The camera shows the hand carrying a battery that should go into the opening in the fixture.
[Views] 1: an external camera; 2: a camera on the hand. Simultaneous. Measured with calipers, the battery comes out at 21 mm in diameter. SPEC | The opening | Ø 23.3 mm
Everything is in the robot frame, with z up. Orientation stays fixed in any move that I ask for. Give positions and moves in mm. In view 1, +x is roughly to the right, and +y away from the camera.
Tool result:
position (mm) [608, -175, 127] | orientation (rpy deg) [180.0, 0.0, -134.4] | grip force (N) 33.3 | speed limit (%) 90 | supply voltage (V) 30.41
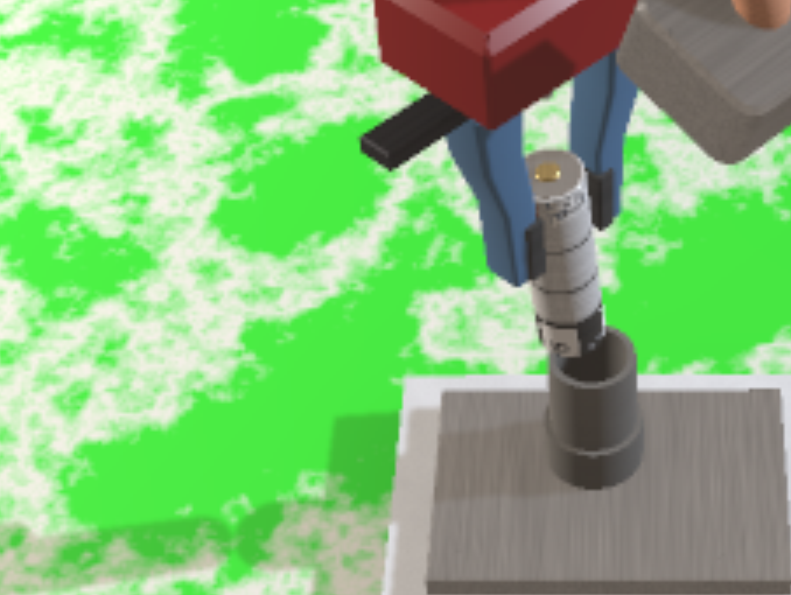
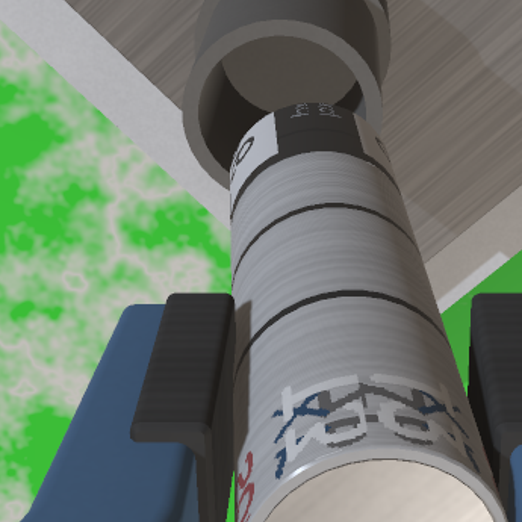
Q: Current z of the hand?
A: 127 mm
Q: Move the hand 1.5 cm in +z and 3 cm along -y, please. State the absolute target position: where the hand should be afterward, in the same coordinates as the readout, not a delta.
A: [608, -205, 142]
